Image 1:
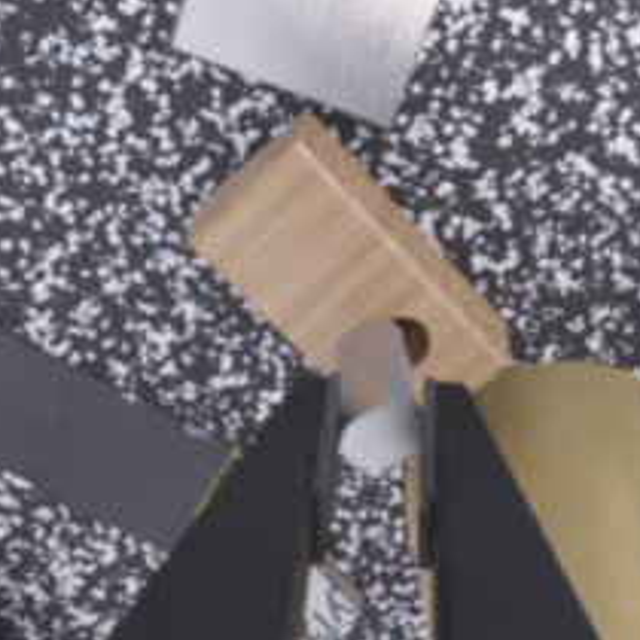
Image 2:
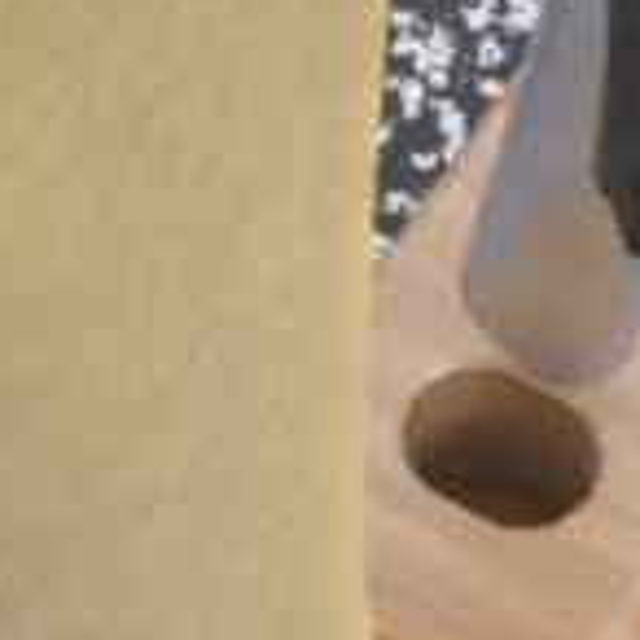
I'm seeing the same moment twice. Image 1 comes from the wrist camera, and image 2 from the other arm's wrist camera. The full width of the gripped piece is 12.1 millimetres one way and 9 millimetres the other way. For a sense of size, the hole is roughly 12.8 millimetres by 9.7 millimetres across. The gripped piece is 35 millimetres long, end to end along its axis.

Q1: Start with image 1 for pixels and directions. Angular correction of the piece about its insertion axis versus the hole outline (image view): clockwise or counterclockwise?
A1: counterclockwise
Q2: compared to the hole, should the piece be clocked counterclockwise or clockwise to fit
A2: counterclockwise
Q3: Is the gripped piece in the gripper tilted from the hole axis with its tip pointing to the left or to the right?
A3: Left
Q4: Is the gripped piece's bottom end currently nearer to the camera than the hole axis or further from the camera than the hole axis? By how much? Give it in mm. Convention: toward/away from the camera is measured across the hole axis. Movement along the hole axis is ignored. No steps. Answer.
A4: Nearer, 3.8 mm
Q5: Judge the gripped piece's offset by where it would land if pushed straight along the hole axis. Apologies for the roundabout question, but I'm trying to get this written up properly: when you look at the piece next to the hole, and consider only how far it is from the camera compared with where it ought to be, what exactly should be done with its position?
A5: Move it farther from the camera
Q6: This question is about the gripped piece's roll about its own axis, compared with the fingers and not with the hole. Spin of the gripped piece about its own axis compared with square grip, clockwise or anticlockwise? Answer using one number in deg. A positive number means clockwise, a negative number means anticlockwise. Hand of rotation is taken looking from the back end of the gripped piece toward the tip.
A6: -31
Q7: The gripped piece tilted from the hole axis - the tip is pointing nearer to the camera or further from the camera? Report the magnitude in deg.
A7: Further, 6°
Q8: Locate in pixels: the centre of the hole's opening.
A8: (396, 348)
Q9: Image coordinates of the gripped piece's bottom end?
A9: (368, 346)
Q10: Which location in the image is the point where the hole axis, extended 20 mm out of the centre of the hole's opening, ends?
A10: (392, 406)
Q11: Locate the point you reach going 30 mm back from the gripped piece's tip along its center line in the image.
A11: (380, 422)
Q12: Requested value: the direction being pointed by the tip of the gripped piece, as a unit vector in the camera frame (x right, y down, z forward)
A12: [-0.11, -0.39, 0.92]
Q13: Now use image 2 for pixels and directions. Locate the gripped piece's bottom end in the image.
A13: (549, 302)
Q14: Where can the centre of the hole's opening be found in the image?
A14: (500, 443)
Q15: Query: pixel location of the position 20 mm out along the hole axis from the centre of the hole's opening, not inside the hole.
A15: (516, 262)
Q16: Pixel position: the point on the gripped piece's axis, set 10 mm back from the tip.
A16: (583, 217)
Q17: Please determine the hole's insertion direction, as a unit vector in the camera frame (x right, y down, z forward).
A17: [0.00, 0.35, 0.94]
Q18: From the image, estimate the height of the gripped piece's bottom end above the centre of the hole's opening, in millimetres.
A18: 7.4 mm
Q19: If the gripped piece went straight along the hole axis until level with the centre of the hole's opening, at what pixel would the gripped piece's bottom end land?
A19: (542, 366)
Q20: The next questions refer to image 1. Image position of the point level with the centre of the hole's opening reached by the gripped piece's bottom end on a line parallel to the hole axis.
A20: (370, 327)
